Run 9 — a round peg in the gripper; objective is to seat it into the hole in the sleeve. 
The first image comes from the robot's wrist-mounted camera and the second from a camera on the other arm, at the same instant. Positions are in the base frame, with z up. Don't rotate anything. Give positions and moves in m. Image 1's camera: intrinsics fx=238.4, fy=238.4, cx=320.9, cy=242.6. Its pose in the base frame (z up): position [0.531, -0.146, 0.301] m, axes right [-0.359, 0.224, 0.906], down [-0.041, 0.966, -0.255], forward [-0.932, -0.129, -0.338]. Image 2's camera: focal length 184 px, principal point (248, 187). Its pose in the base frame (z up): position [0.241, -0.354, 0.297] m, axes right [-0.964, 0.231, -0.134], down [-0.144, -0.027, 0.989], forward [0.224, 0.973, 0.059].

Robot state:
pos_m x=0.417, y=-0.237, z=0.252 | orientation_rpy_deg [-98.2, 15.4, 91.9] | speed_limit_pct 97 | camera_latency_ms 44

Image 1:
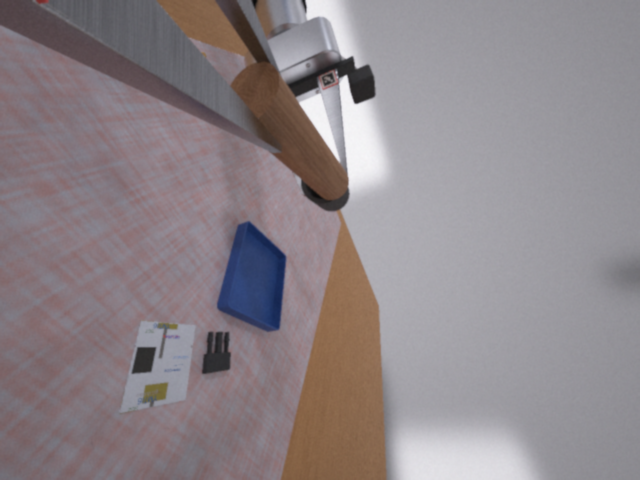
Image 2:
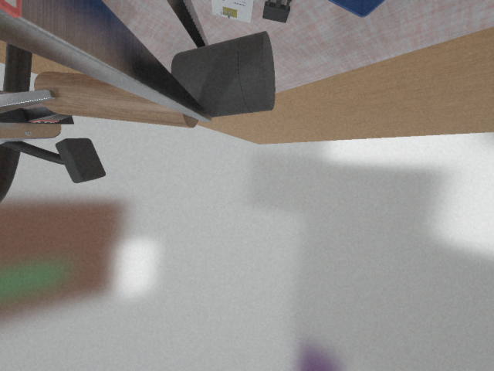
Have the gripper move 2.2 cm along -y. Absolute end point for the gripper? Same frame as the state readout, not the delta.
x=0.417, y=-0.259, z=0.252
